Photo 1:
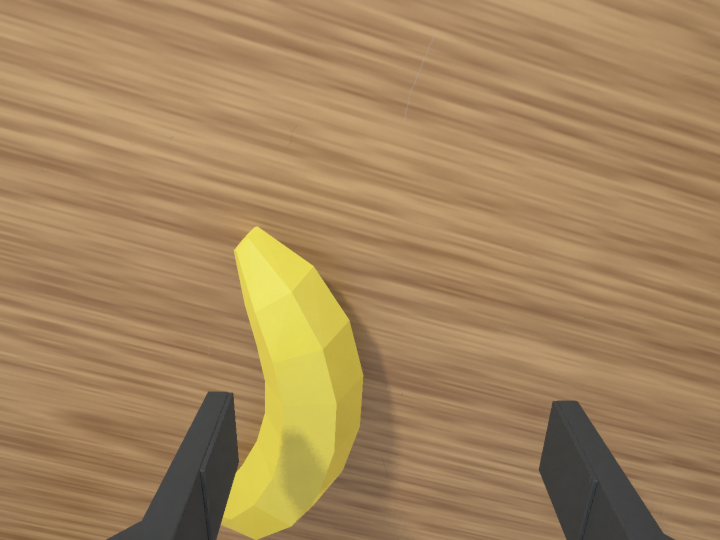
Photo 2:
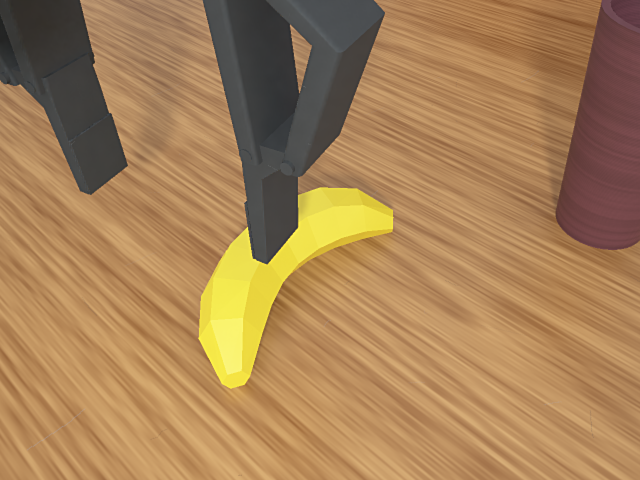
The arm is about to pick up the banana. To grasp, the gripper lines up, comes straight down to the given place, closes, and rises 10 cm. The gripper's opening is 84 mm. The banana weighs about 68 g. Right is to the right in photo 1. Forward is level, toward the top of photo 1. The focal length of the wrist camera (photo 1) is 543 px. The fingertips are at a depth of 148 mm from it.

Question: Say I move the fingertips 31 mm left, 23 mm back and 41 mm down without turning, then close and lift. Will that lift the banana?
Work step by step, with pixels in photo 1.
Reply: Open fingertips: [180, 403] and [414, 409]
Their height above the table: 8 mm
Way in: clear.
The fingers overlap it by 21 mm from their tips.
Width at the pads: 36 mm
Once gripped, the pads press on it about 5° from head-on.
Weight: about 68 g
Center of mass: [292, 414], 6 mm horizontally from the middle of where it's gripped
The pads can hold that.
Answer: Yes.

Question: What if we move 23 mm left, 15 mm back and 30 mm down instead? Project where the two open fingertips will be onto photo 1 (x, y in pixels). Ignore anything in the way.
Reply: [190, 403] and [442, 409]

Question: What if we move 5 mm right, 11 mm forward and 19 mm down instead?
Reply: [263, 354] and [547, 362]

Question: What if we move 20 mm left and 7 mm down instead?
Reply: [172, 411] and [468, 419]

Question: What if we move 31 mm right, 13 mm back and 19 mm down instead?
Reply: [351, 420] and [618, 427]

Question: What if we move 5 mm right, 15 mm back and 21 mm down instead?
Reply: [271, 420] and [534, 427]

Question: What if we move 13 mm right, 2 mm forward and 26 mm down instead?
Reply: [293, 369] and [561, 376]
